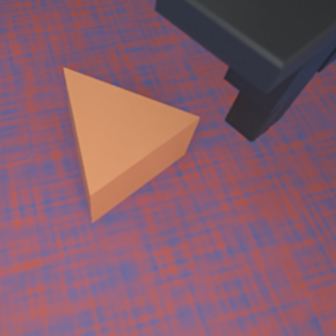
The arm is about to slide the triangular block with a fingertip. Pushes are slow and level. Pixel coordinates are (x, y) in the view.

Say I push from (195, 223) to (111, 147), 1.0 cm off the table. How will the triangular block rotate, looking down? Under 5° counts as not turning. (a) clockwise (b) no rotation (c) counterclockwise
b
